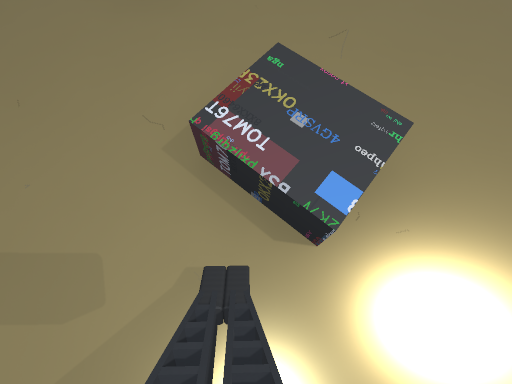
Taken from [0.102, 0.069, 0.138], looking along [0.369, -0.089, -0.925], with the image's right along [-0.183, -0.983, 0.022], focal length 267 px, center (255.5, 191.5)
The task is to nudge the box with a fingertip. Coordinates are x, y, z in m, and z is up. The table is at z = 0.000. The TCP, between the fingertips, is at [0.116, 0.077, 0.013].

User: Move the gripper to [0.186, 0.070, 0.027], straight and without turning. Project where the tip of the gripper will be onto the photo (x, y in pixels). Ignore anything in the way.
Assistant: [218, 123]

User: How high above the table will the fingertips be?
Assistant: 0.027 m

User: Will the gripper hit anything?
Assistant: Yes
